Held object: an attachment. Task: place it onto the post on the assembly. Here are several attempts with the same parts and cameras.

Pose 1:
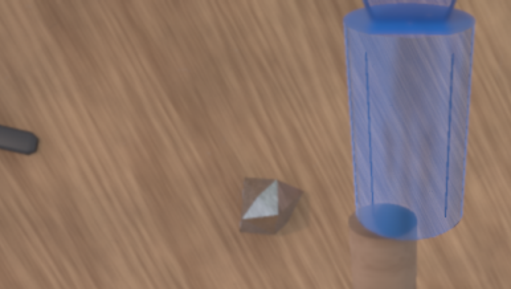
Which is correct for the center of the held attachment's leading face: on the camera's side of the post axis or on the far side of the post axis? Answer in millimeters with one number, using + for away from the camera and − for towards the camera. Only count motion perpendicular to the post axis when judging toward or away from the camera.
-1
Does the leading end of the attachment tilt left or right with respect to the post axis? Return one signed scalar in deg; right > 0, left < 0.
0
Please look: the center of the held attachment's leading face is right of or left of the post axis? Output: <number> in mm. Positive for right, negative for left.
+3
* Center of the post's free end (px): (382, 220)

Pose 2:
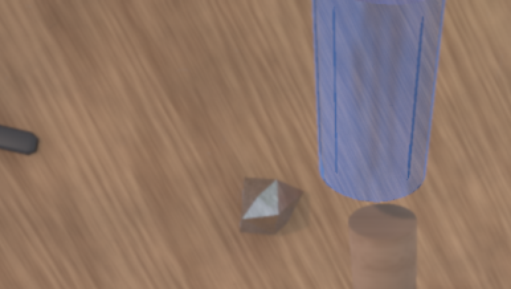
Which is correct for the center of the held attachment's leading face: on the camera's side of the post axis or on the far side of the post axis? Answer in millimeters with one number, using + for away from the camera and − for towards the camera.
+2
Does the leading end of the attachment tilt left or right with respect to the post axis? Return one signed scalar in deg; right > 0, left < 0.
-4
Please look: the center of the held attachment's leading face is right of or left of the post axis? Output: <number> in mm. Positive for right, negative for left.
-1
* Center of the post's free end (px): (382, 220)

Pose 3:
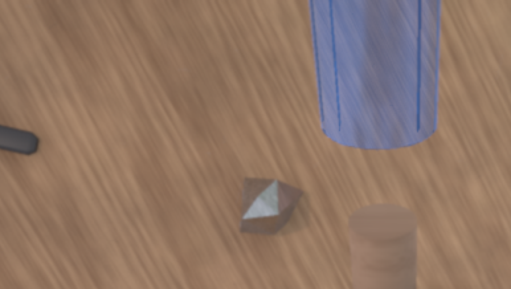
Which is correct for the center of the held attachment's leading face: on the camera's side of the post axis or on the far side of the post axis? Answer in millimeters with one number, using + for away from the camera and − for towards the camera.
0
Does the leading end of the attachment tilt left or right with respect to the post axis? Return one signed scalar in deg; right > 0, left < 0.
0
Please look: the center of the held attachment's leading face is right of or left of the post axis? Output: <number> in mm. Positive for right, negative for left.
0
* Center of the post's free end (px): (382, 220)

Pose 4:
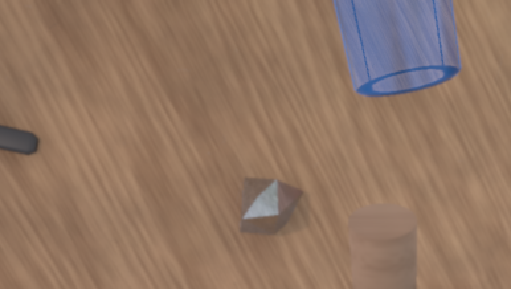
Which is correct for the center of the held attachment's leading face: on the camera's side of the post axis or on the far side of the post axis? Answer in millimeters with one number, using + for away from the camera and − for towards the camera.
+7
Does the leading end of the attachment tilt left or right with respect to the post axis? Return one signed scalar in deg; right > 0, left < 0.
+11
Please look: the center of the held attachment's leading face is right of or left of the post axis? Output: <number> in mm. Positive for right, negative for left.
+3
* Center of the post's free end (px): (382, 220)

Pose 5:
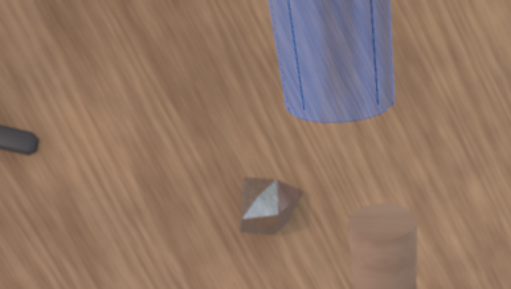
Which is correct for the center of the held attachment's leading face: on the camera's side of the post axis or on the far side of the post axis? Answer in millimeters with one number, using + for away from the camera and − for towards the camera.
+6
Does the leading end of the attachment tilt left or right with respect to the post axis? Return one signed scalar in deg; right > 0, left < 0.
+2
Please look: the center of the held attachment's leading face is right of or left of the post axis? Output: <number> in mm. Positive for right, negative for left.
-4
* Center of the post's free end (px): (382, 220)

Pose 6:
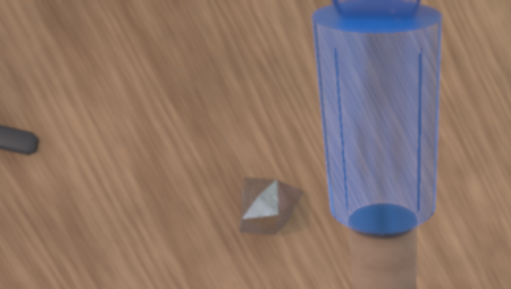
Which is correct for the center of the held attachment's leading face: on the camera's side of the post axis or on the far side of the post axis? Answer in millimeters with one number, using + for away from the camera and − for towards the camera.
0
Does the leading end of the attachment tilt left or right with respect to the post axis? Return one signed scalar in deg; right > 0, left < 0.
0
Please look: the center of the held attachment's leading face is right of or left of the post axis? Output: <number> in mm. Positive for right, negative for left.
0
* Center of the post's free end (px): (382, 220)

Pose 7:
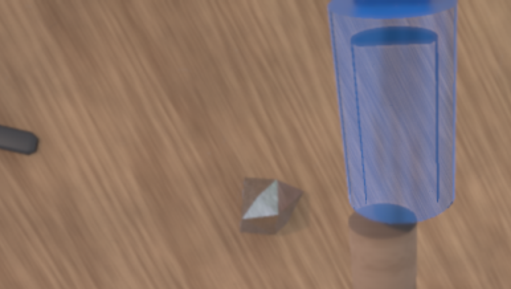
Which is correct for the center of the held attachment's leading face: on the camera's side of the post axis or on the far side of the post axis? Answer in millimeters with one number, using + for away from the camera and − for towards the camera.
0
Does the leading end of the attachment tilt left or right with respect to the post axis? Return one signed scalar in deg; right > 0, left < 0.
+2
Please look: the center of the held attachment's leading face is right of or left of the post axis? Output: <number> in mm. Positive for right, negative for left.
+2
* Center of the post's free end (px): (382, 220)

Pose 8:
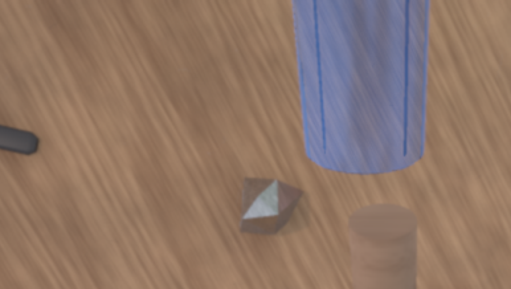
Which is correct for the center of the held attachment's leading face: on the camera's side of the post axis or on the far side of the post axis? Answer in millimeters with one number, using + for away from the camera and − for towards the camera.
-3
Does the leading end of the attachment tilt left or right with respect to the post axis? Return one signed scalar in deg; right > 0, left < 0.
-1
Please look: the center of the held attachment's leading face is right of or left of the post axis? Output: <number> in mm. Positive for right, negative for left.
-2
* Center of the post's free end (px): (382, 220)
